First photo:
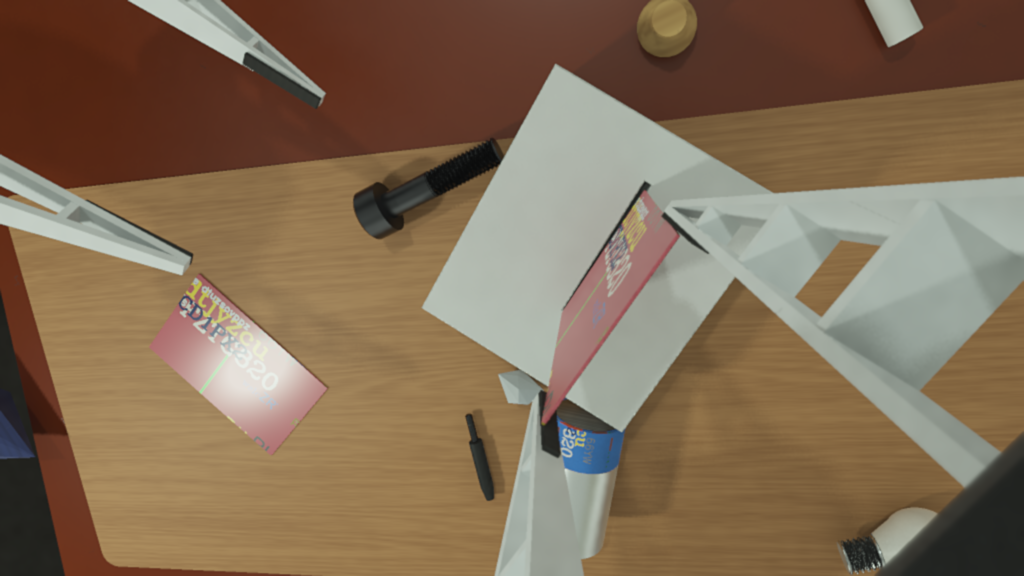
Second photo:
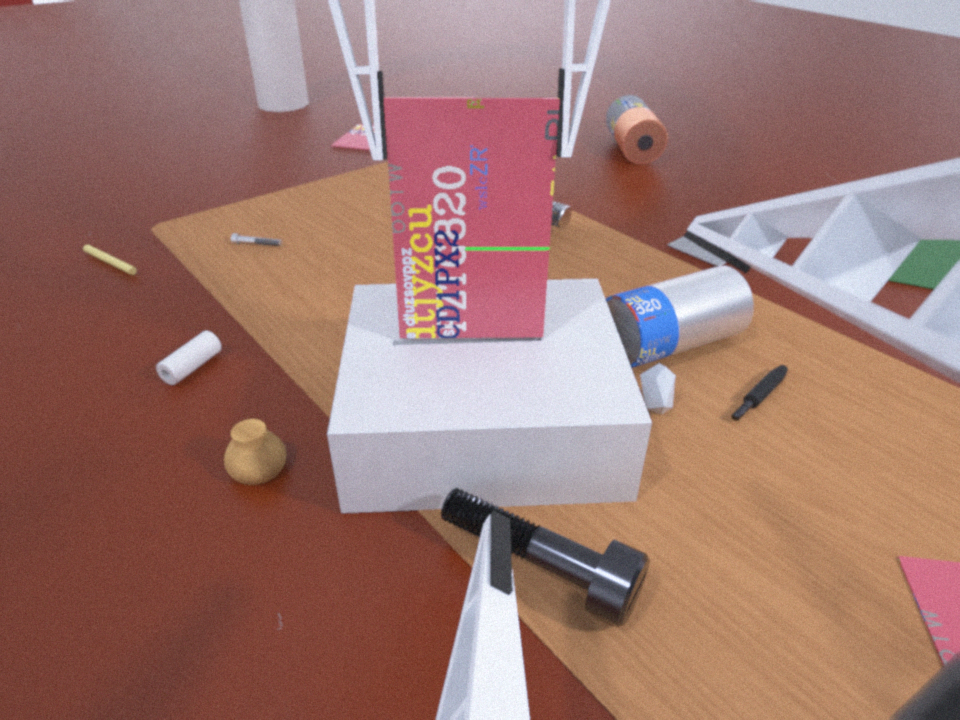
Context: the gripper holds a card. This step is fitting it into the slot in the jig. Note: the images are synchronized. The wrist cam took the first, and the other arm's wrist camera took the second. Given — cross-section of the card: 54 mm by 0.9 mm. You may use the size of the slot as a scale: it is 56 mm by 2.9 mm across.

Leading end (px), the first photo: (602, 254)
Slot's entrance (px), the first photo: (605, 249)
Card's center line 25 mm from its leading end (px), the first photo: (603, 270)
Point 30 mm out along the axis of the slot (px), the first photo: (602, 265)
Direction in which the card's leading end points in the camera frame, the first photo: [0.14, -0.27, 0.95]
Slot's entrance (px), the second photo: (467, 340)
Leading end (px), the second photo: (471, 337)
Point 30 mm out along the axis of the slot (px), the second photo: (466, 270)
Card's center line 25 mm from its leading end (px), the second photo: (471, 277)
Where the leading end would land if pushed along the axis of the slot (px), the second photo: (471, 340)
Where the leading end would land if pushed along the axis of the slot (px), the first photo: (602, 253)
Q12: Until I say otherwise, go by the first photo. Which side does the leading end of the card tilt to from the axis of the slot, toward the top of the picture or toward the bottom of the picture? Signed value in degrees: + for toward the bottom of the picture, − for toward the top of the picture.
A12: -2.3
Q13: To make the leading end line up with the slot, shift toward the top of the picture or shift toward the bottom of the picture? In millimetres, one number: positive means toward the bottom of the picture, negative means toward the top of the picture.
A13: -1.4
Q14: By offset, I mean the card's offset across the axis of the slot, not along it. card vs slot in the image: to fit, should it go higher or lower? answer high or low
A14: high
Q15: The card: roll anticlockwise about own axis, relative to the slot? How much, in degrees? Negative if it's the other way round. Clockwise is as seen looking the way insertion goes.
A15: -1.4
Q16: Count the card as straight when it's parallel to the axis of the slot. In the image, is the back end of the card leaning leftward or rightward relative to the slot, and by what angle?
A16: Rightward, 2.7°
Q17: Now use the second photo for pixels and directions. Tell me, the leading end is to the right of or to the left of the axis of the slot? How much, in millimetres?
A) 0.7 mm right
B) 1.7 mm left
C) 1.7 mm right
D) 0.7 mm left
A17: C
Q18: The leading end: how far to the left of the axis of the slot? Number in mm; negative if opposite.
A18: -1.7
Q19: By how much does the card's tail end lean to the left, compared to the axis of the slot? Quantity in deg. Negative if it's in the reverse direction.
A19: -0.5
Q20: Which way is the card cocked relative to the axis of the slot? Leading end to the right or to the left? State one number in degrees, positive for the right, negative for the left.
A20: -0.5
